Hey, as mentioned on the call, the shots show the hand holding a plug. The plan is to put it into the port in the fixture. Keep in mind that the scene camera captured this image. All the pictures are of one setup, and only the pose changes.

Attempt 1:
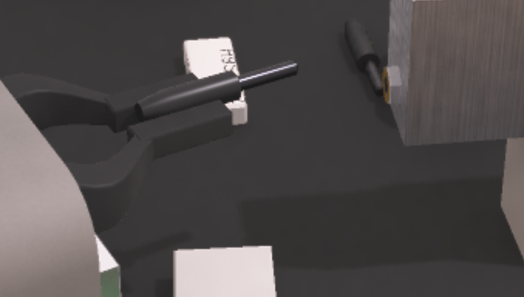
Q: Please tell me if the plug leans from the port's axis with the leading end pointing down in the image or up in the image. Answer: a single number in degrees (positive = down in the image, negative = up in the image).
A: -12
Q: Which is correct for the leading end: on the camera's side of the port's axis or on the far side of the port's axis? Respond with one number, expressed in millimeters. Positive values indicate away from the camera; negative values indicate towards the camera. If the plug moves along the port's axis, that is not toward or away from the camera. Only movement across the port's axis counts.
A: 2.2
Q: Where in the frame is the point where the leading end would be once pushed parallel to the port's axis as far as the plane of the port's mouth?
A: (383, 61)

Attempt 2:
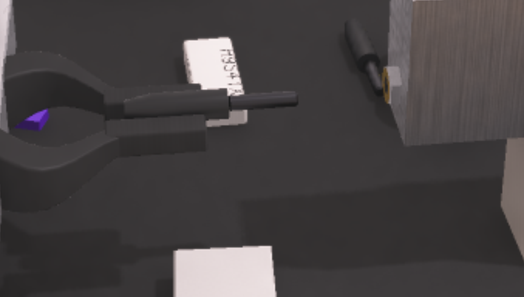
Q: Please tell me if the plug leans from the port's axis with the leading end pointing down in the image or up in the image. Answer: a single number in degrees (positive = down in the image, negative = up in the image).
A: 0
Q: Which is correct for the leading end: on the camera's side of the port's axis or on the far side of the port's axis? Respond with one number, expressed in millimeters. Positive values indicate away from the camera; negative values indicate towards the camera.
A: 1.7
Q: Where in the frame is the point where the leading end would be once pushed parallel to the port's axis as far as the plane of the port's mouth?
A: (385, 92)

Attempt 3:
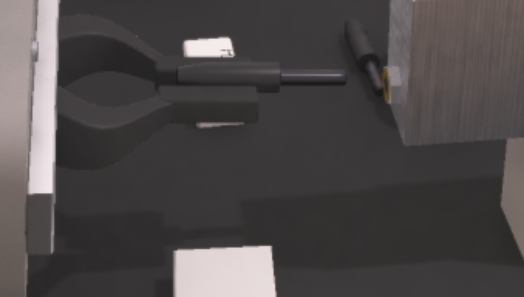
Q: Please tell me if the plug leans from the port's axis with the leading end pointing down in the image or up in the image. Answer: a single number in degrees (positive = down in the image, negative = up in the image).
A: 4
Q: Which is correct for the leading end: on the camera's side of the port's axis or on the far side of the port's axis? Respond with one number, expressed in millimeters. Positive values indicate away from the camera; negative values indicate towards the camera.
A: 5.3
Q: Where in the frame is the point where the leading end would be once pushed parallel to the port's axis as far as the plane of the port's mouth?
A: (381, 76)

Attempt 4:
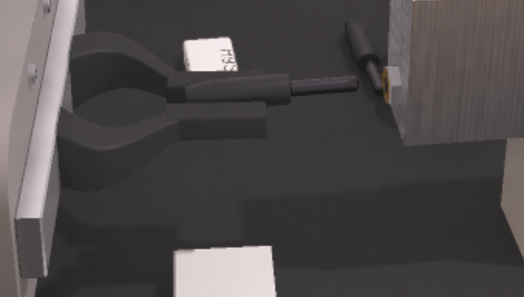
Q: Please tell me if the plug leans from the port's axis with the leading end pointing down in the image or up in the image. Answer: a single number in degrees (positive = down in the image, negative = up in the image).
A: -1
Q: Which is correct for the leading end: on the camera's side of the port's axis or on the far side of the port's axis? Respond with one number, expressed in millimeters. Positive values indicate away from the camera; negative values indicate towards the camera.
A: -0.8
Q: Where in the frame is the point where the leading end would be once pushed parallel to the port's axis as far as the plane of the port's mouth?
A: (386, 81)
